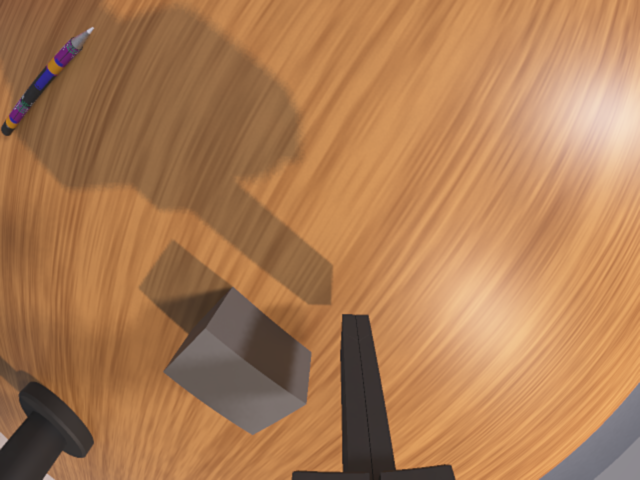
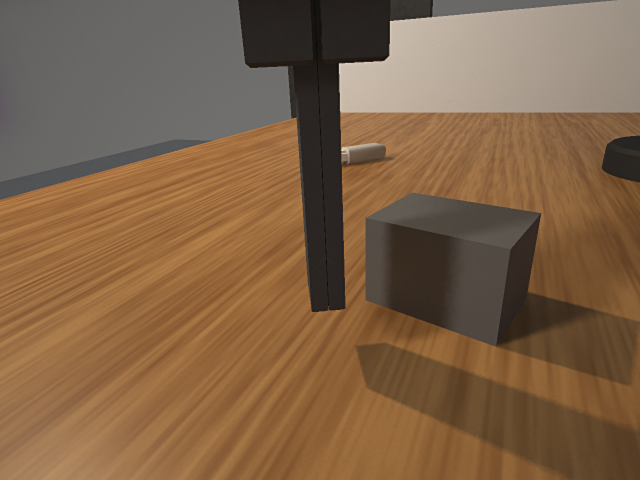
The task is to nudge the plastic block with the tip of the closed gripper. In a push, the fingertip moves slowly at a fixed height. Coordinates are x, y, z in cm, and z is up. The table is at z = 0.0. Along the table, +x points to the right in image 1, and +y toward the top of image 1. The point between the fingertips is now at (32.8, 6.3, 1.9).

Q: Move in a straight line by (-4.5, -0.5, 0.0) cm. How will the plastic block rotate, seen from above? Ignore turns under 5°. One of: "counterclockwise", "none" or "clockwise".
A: counterclockwise
